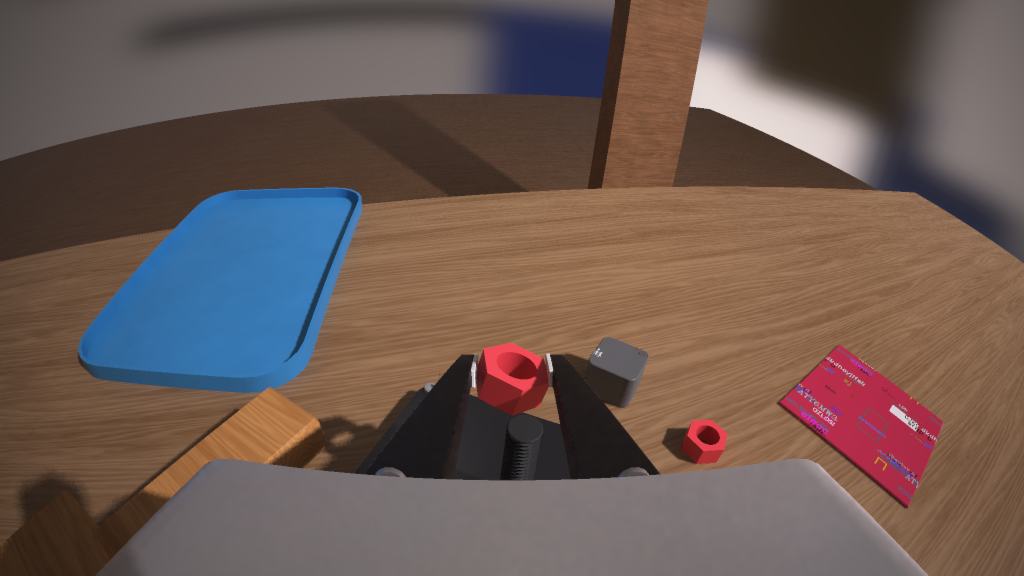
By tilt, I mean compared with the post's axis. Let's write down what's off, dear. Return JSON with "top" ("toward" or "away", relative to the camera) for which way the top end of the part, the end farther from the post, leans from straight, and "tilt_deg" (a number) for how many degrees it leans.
{"top": "away", "tilt_deg": 6}
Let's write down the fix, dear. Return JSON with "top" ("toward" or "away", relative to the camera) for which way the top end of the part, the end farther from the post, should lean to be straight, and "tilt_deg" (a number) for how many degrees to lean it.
{"top": "toward", "tilt_deg": 6}
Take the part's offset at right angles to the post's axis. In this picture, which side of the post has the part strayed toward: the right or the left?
It has strayed toward the left.
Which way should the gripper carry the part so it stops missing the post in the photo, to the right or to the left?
It should carry it to the right.
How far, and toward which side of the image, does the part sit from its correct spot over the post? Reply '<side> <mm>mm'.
left 7.3mm
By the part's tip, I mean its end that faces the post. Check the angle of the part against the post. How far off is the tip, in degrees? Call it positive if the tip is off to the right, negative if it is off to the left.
-12°
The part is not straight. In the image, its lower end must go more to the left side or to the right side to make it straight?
right
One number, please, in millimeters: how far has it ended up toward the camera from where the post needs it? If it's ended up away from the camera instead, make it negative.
-3.5 mm
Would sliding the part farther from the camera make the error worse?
Yes
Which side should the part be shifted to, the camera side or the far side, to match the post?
The camera side, 3.5 mm.
